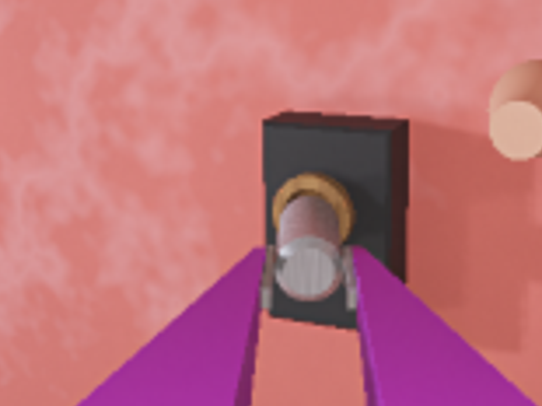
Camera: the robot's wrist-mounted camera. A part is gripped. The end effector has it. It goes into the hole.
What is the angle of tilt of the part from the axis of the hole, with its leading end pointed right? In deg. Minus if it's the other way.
-23

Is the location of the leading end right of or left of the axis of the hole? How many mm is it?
1 mm right

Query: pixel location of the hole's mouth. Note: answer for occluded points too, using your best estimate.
(309, 217)

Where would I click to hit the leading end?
(309, 222)

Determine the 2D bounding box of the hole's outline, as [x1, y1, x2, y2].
[283, 188, 336, 244]

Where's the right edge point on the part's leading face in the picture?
(330, 222)

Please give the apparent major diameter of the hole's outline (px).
58

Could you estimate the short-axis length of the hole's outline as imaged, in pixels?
51

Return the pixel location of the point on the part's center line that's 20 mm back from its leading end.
(309, 246)

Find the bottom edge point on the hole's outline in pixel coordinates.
(310, 244)

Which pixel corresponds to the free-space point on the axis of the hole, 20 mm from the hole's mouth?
(277, 240)

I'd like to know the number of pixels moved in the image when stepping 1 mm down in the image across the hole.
3.6

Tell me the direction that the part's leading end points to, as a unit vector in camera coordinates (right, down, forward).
[-0.01, -0.21, 0.98]

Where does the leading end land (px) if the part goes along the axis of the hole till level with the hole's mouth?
(312, 219)

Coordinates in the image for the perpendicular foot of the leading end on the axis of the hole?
(306, 219)
